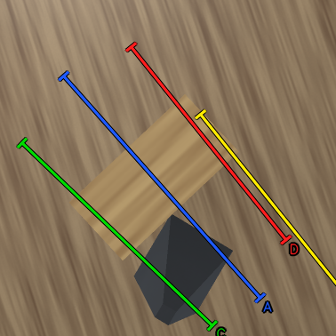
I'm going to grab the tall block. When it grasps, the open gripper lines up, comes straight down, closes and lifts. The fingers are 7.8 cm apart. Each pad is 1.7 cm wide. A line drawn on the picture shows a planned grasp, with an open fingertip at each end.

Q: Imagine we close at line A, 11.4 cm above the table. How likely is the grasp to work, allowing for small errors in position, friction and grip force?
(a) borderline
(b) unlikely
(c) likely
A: c
